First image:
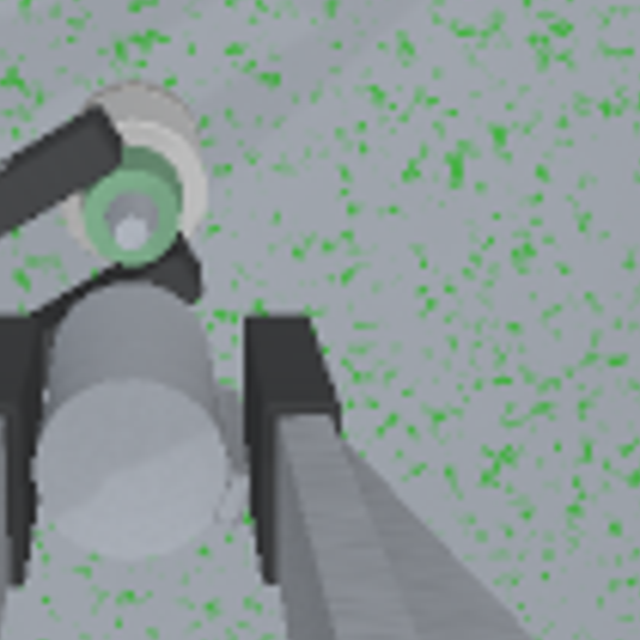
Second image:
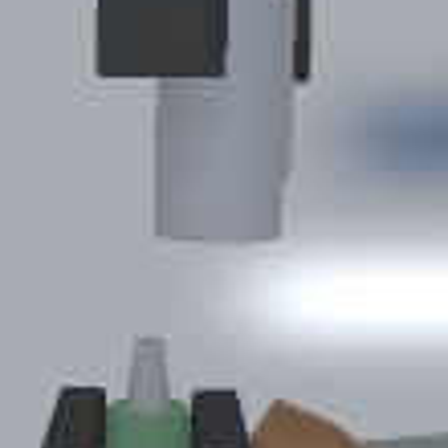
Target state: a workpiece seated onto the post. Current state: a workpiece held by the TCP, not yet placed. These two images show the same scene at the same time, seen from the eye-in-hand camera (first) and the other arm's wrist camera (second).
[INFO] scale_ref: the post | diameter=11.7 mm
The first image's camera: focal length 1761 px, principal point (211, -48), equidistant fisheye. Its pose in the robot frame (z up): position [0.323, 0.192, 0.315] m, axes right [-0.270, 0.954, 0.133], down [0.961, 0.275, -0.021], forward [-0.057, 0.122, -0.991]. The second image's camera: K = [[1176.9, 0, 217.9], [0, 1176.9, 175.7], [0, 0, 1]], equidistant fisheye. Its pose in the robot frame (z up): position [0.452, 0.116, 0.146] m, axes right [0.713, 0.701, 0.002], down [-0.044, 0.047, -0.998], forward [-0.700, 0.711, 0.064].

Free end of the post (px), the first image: (131, 233)
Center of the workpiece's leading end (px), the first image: (131, 358)
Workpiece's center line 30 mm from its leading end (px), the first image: (131, 459)
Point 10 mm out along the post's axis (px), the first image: (130, 255)
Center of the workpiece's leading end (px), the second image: (217, 235)
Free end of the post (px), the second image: (148, 339)
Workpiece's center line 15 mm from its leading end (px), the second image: (219, 110)
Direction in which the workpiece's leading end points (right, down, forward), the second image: [-0.02, 1.00, 0.05]
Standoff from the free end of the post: 0.014 m
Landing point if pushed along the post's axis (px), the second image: (215, 348)
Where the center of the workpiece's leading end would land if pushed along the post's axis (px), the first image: (132, 322)

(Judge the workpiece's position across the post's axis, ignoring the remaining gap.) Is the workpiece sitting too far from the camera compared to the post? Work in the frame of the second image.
No

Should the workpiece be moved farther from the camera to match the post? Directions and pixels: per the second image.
Yes
